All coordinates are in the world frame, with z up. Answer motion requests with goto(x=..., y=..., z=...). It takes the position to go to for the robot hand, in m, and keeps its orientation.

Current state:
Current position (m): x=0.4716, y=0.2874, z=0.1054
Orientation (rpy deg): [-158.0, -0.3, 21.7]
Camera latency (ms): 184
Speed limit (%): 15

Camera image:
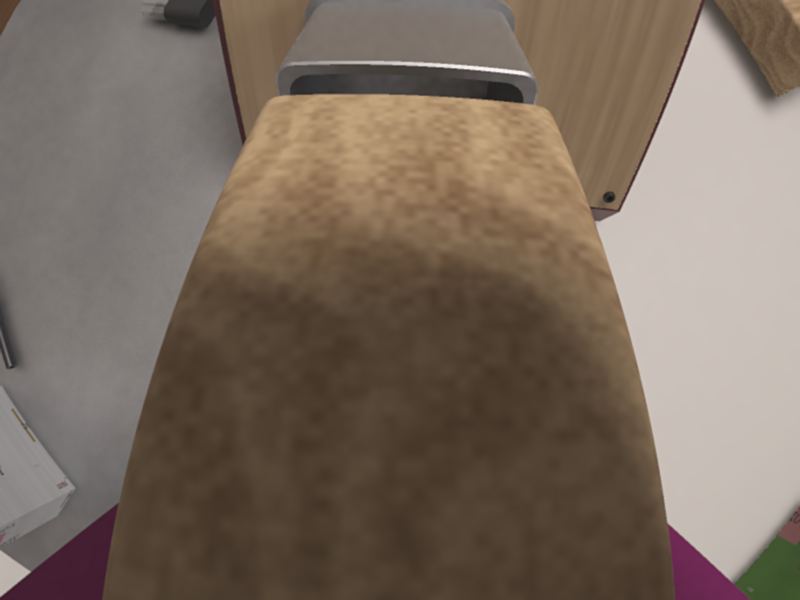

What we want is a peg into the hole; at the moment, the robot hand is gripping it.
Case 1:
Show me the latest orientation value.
[-158.0, -0.3, 21.7]

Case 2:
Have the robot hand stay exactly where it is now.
goto(x=0.4716, y=0.2874, z=0.1054)
